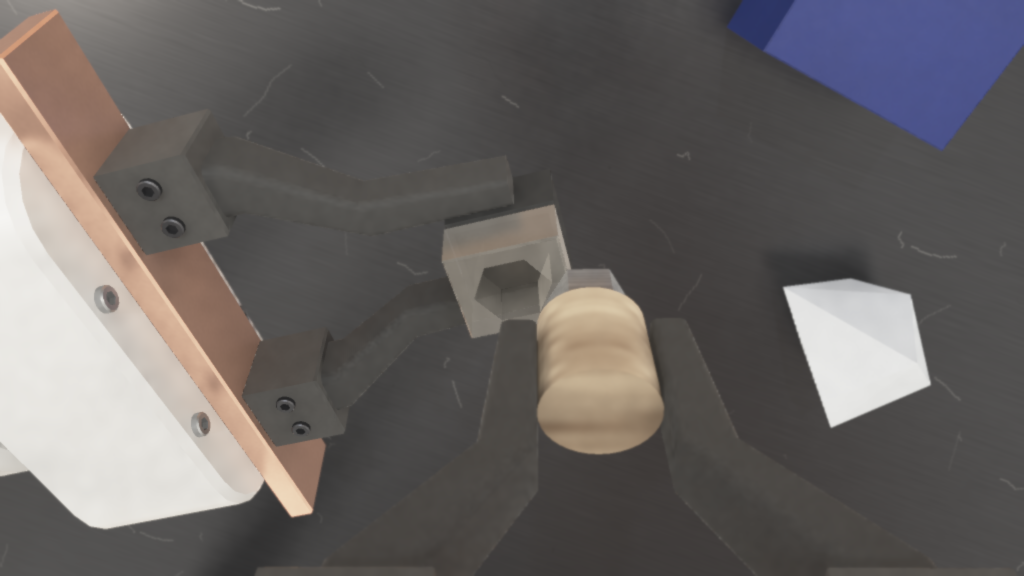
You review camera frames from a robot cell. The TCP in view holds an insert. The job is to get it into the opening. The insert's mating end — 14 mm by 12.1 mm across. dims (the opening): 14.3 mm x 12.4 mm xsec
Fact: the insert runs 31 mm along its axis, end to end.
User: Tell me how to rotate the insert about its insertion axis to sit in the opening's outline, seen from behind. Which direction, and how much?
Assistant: Counterclockwise, 13 degrees
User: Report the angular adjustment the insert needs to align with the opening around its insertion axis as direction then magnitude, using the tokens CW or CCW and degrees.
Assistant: CCW 13
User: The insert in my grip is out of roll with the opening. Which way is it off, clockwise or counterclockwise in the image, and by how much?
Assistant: Clockwise, by 13°.
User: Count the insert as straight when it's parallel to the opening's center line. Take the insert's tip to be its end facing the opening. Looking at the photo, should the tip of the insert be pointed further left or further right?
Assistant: It should be pointed further left.
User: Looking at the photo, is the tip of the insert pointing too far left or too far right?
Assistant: It's pointing too far right.
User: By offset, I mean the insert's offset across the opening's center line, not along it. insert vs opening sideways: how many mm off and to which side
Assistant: 12.8 mm, right
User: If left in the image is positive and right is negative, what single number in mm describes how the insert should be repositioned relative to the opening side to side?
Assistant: +12.8 mm
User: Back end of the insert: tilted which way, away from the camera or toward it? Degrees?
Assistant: Toward the camera, 10°
